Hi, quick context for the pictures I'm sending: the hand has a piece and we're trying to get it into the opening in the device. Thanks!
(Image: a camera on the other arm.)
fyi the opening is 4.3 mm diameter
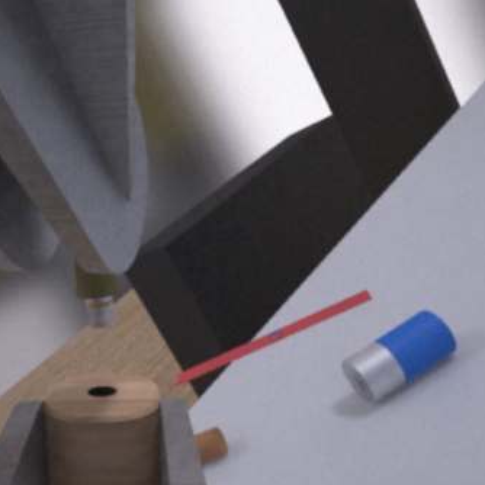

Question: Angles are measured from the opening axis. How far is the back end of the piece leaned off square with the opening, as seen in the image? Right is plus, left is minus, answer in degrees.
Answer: -5°
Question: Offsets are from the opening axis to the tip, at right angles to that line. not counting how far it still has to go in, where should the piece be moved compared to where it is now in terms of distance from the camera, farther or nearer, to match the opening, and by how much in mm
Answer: nearer, 0.9 mm
